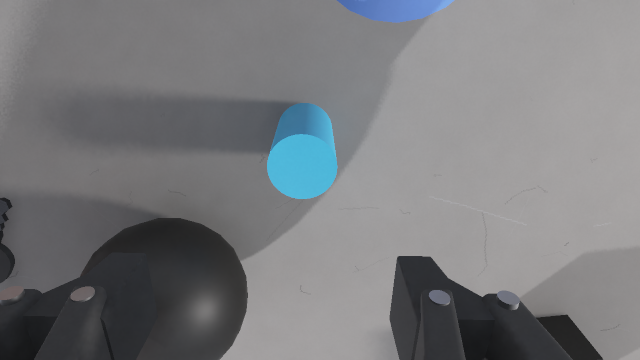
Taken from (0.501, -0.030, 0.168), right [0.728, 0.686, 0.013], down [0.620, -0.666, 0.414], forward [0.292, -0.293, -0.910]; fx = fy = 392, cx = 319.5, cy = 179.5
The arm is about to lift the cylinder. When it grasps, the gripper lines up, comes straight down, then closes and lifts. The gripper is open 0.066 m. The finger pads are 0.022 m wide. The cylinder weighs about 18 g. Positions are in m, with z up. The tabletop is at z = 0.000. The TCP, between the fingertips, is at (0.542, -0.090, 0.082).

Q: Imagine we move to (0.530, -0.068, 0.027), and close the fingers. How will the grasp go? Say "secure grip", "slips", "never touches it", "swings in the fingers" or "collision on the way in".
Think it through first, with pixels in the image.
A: Open fingertips: (212, 137) and (387, 141)
Their height above the table: 0.027 m
Way in: clear.
The fingers overlap it by 0.017 m from their tips.
Width at the pads: 0.023 m
Once gripped, the pads press on it head-on.
Weight: about 18 g
Center of mass: (303, 146), 0.004 m horizontally from the middle of where it's gripped
The pads can hold that.
Answer: secure grip

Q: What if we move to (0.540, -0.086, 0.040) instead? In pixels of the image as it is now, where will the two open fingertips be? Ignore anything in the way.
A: (198, 201) and (377, 204)

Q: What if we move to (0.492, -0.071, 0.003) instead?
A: (147, 63) and (309, 66)

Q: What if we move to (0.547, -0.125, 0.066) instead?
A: (126, 323) and (320, 324)
